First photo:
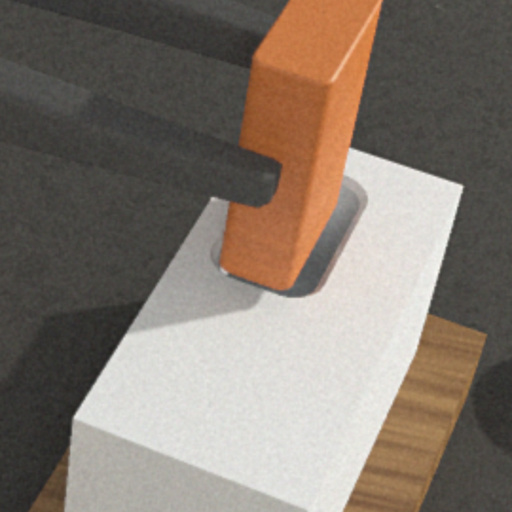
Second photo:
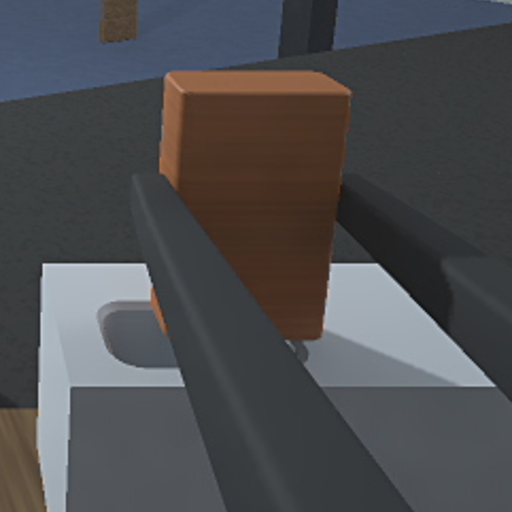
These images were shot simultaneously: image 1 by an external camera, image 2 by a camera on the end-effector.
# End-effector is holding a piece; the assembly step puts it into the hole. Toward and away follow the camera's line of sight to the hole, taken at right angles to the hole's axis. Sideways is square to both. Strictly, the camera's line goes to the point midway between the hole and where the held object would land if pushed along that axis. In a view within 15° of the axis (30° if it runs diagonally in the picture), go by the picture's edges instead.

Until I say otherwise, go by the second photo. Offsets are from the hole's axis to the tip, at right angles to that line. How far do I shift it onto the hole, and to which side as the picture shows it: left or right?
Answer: 7.3 mm to the left
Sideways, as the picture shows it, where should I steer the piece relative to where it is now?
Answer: Further left
